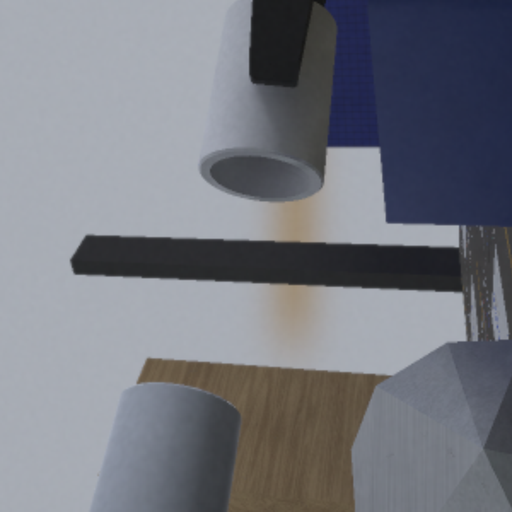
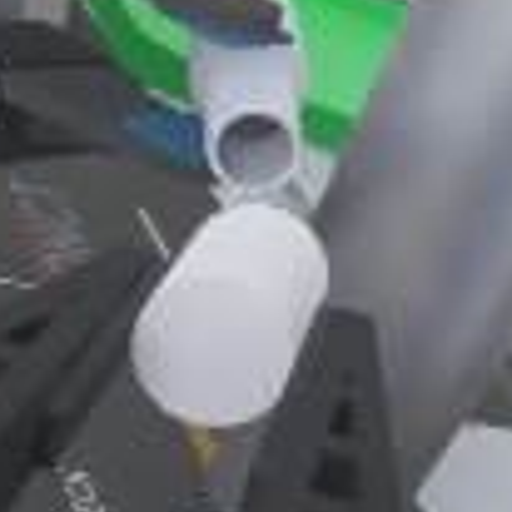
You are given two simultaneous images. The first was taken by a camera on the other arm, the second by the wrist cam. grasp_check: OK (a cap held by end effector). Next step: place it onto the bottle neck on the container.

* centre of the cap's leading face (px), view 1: [260, 178]
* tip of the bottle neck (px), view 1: [181, 407]
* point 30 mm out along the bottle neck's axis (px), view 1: [230, 170]
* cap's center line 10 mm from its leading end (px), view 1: [269, 109]
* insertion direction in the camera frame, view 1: [-0.14, 0.73, -0.67]
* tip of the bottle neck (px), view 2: [255, 150]
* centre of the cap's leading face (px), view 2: [257, 271]
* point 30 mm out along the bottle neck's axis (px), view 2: [263, 241]
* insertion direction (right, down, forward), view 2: [-0.21, -0.35, 0.91]
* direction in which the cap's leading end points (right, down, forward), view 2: [0.00, -0.28, 0.96]
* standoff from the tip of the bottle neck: 29.5 mm
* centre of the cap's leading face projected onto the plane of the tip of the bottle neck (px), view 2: [250, 178]
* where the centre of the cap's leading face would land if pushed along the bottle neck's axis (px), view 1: [219, 414]
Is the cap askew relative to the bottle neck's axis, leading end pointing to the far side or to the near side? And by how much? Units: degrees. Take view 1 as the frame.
far side, 13.0°
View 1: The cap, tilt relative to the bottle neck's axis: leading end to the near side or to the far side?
far side
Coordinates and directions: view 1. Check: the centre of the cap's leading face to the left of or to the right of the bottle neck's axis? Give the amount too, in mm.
right, 3.9 mm
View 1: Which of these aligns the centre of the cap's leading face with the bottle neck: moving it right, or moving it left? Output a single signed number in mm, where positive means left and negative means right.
+3.9
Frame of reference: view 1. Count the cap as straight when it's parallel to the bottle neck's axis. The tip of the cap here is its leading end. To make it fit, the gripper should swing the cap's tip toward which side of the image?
Left
